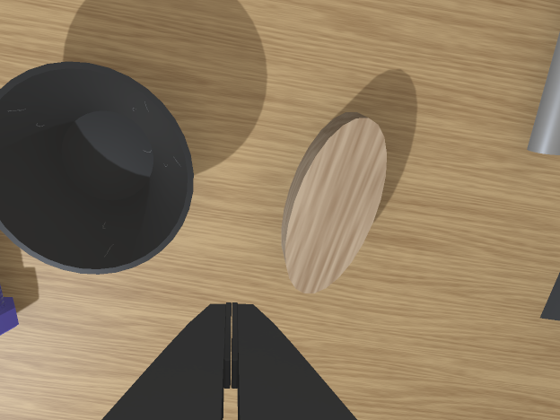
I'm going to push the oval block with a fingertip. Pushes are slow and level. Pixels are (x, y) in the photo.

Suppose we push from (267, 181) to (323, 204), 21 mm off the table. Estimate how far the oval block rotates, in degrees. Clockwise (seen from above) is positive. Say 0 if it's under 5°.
0
